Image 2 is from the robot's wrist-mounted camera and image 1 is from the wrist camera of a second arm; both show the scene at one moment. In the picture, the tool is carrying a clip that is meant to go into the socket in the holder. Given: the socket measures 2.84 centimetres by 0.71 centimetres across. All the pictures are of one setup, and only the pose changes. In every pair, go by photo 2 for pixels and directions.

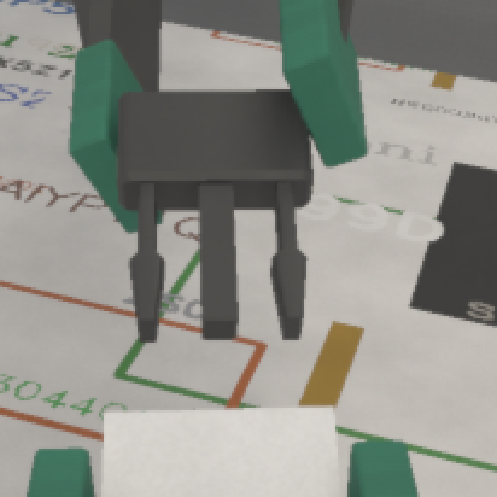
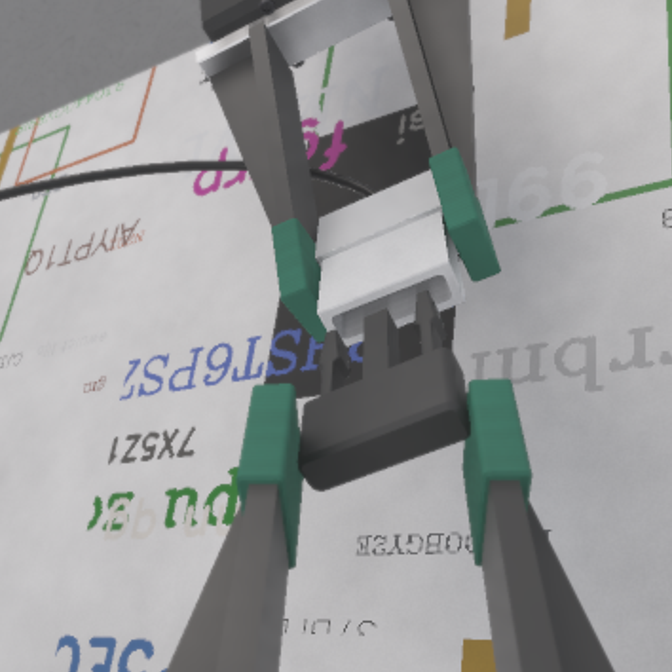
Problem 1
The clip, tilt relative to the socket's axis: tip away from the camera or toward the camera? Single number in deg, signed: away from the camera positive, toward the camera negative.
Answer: 2
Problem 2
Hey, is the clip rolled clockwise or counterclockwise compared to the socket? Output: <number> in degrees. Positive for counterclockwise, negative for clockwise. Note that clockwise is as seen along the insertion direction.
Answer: 2
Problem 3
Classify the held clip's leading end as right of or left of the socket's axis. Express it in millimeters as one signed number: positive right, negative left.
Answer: -2.3
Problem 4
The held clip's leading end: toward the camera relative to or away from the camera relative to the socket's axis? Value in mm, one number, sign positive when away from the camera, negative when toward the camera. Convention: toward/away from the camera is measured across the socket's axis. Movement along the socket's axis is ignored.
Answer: -4.6
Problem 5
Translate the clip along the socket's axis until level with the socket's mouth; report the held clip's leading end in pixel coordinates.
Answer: [380, 290]

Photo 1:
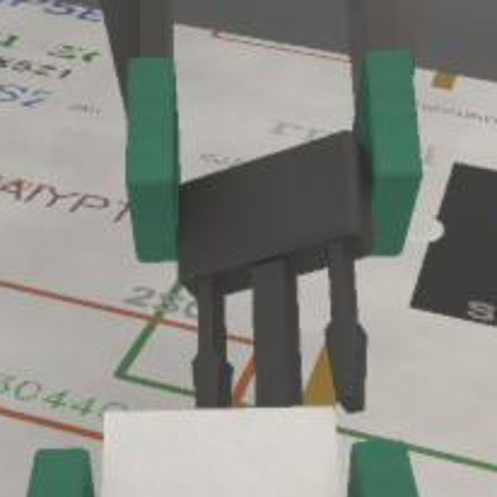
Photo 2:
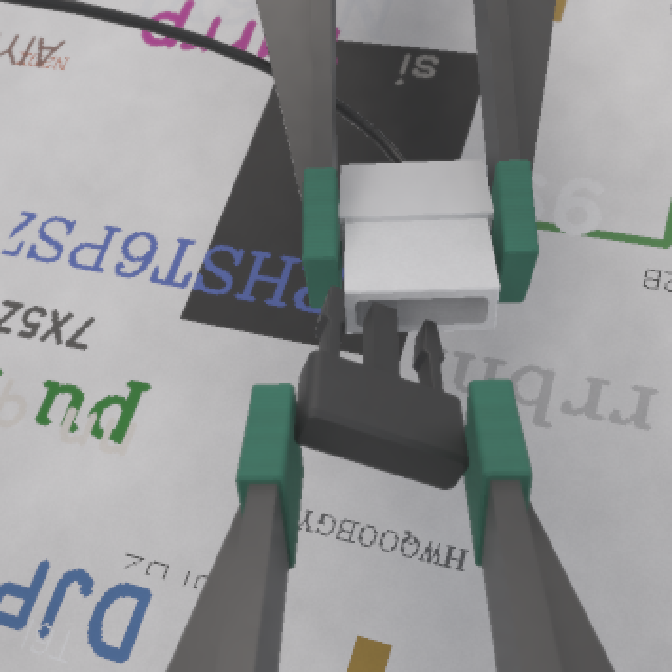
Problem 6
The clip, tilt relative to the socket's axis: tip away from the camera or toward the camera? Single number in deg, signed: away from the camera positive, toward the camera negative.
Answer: 6
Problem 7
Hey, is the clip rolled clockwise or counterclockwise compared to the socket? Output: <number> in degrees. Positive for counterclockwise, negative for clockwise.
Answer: -24
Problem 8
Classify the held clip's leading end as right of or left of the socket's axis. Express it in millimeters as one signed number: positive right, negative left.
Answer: -9.0
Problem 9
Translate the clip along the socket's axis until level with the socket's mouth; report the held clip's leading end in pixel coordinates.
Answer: [379, 311]

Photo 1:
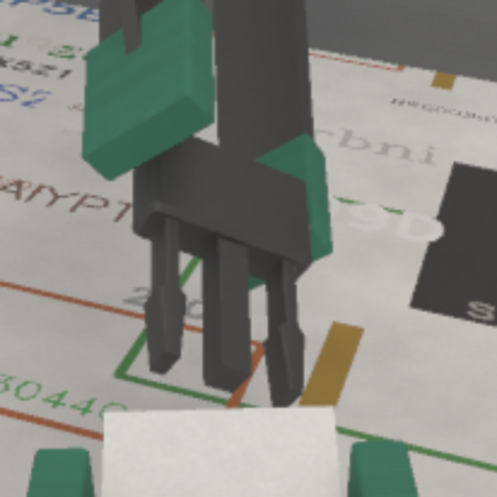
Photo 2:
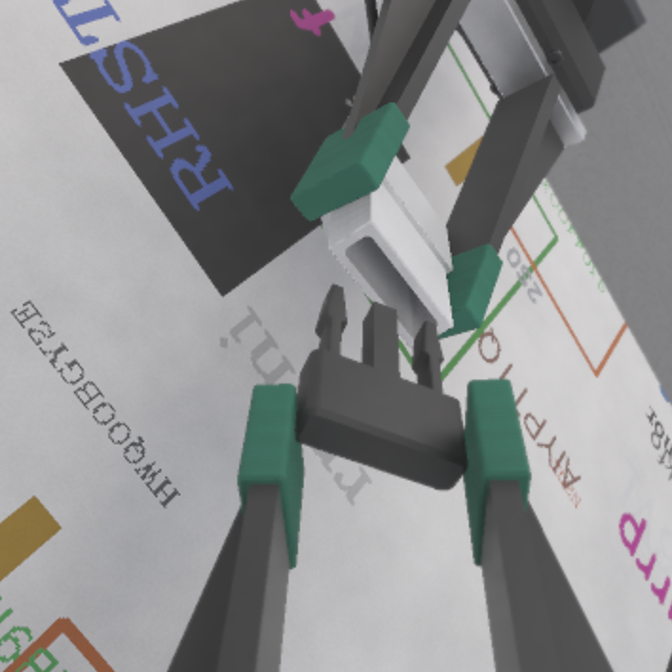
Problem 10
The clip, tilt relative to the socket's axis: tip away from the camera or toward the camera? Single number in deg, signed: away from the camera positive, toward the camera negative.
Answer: 0
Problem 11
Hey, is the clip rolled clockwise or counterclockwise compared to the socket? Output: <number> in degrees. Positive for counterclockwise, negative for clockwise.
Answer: 30
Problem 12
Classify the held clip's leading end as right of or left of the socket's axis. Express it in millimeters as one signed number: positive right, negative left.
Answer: -3.1
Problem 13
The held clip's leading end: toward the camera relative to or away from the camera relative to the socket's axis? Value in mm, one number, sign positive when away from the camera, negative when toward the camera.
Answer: 0.3
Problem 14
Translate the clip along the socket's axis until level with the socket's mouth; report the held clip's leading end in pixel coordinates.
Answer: [379, 291]

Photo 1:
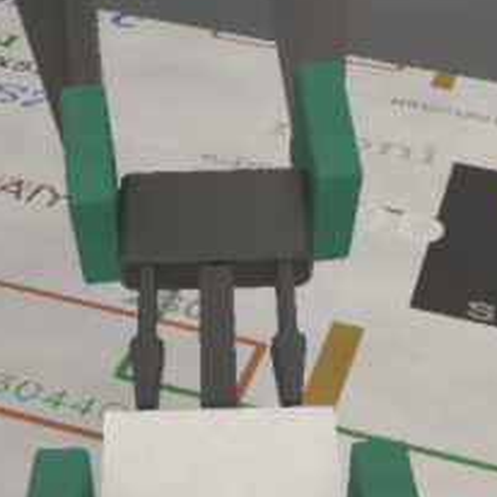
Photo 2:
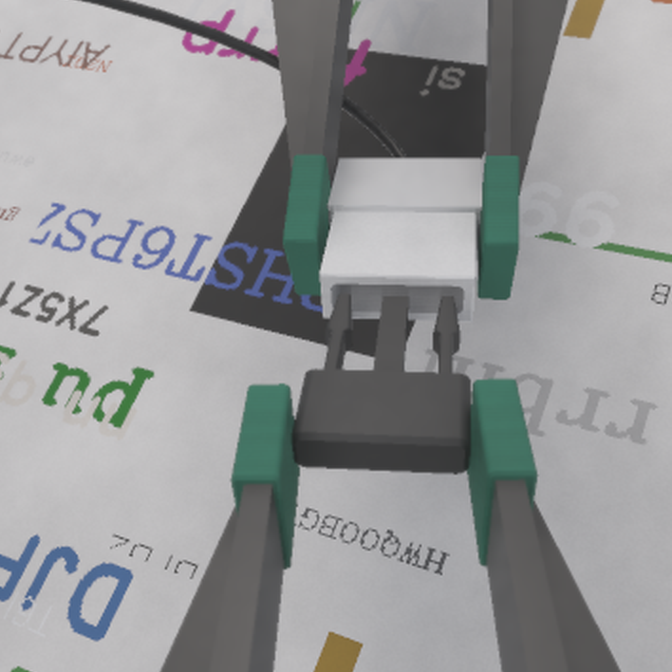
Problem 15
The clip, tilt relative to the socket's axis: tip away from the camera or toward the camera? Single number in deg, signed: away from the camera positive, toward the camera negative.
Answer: 0
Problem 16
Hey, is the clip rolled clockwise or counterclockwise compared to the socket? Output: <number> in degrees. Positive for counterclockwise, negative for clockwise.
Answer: 0
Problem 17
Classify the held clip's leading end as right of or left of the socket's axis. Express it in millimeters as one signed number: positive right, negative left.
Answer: 0.0
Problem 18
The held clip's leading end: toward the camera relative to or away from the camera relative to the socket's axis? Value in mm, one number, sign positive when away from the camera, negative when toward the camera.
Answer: 0.0
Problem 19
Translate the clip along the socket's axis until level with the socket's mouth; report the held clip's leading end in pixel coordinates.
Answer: [396, 299]
